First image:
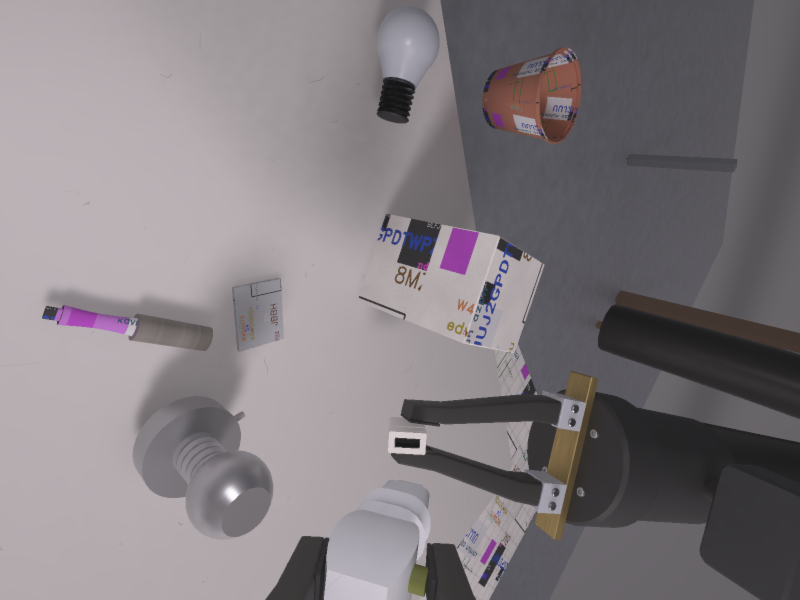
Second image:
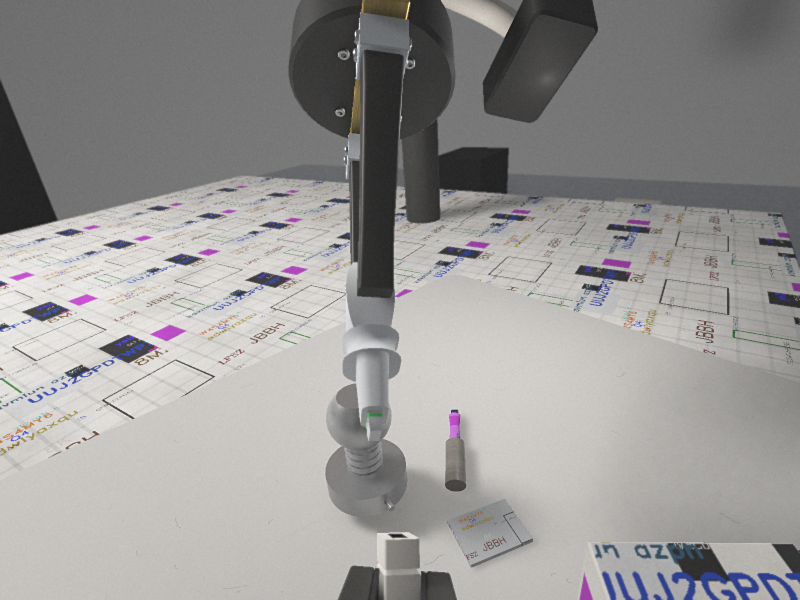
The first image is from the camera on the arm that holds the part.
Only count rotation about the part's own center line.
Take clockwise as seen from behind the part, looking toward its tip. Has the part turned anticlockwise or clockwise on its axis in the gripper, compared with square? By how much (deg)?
clockwise, 3°
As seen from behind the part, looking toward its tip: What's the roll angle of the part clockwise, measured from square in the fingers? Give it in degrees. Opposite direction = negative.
3
